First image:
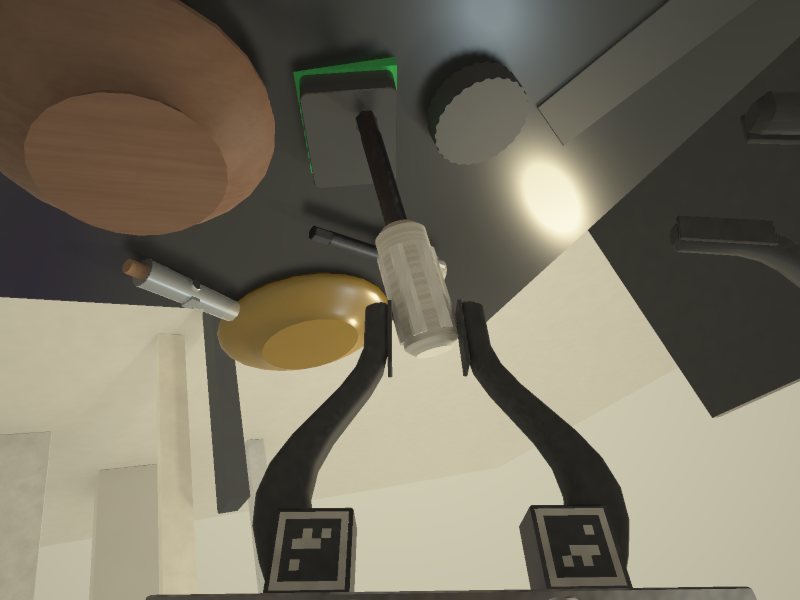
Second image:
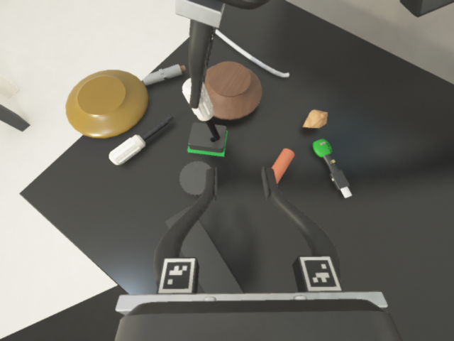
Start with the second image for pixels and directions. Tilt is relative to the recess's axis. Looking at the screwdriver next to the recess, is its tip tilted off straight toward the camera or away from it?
Its tip is tilted off away from the camera.
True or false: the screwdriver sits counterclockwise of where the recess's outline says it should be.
True.
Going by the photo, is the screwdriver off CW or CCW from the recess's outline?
It's off 21° CCW.
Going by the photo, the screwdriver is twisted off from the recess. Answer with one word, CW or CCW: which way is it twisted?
CCW
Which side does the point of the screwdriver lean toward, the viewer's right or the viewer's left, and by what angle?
The viewer's right, 14°
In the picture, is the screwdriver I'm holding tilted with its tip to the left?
No
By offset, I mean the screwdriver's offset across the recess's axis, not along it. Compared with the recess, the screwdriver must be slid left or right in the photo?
Left
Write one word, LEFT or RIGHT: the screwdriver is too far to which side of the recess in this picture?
RIGHT
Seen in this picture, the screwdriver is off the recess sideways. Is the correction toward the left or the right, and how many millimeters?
Toward the left, 5.1 mm
